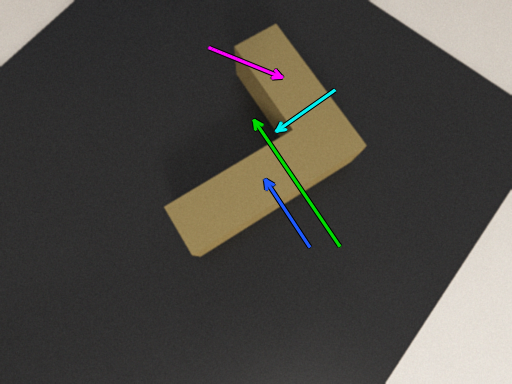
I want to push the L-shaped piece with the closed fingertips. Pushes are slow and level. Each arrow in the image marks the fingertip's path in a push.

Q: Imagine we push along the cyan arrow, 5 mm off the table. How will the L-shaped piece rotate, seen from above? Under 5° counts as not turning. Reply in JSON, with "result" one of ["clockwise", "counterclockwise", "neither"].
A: {"result": "counterclockwise"}
